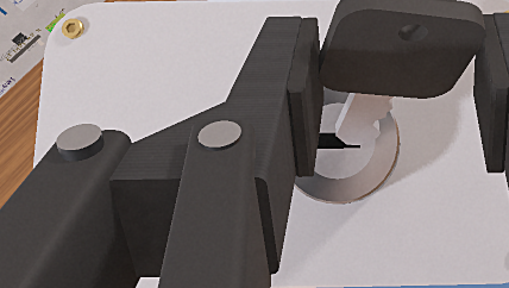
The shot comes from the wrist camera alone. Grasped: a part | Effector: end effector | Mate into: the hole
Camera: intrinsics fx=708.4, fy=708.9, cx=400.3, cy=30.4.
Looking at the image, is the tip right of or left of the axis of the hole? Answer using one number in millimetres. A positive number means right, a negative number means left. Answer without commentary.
3
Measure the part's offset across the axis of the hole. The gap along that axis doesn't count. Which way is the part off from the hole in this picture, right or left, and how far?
Right, 3 mm
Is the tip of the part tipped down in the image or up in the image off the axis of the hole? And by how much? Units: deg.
Down, 22 degrees
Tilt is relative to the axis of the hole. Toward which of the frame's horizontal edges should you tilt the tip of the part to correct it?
Toward the top edge
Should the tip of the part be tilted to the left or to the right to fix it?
The tip should be tilted to the right.
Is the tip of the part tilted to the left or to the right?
The tip is tilted to the left.
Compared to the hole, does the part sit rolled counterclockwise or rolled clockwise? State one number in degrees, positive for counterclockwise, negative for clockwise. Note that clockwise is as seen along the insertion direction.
0
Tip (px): [352, 139]
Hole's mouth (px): [337, 140]
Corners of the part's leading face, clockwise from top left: [346, 133], [358, 134], [359, 145], [346, 144]
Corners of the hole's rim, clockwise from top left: [315, 132], [360, 132], [360, 148], [315, 149]
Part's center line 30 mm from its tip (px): [401, 43]
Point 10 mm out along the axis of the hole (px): [332, 135]
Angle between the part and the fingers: 68 degrees
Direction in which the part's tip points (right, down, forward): [-0.29, 0.57, 0.77]
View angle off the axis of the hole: 7 degrees
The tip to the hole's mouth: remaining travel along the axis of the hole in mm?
Hard to tell from nearly end-on: roughly 0 to 13 mm. A side view would settle it.
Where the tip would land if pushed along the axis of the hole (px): [353, 140]
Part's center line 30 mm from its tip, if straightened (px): [338, 121]
